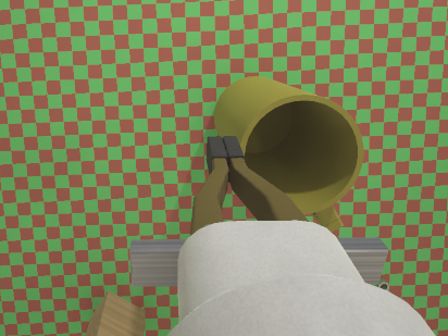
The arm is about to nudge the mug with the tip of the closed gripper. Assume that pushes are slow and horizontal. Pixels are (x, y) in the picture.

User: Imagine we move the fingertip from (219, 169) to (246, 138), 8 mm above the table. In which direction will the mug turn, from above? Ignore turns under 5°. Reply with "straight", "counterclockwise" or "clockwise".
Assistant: straight
